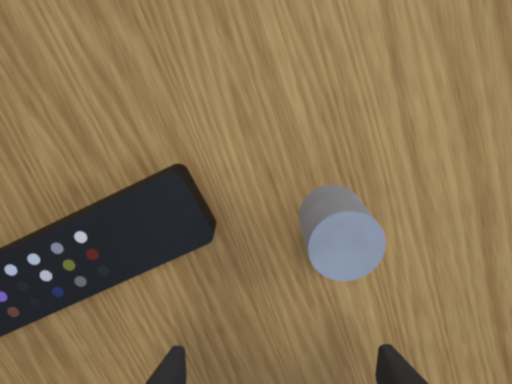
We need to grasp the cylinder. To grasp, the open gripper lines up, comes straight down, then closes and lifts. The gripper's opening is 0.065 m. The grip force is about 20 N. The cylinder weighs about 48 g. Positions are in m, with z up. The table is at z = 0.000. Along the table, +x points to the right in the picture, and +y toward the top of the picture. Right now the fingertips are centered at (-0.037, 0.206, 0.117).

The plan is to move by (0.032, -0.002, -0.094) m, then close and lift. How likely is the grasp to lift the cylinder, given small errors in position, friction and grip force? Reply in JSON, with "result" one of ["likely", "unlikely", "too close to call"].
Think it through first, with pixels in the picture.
Open fingertips: (268, 245) and (384, 244)
Their height above the table: 0.023 m
Way in: clear.
The fingers overlap it by 0.020 m from their tips.
Width at the pads: 0.038 m
Once gripped, the pads press on it about 5° from head-on.
Weight: about 48 g
Center of mass: (338, 229), 0.009 m horizontally from the middle of where it's gripped
The pads can hold that.
Answer: {"result": "likely"}

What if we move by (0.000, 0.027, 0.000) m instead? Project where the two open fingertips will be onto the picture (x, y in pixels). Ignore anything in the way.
(181, 294) and (384, 293)

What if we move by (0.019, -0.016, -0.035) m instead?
(244, 335) and (393, 333)

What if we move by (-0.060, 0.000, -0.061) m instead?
(80, 272) and (215, 271)

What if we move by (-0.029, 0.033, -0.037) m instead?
(122, 229) and (285, 229)

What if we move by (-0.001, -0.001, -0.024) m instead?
(193, 320) and (356, 319)

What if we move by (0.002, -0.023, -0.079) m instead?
(214, 293) and (333, 292)
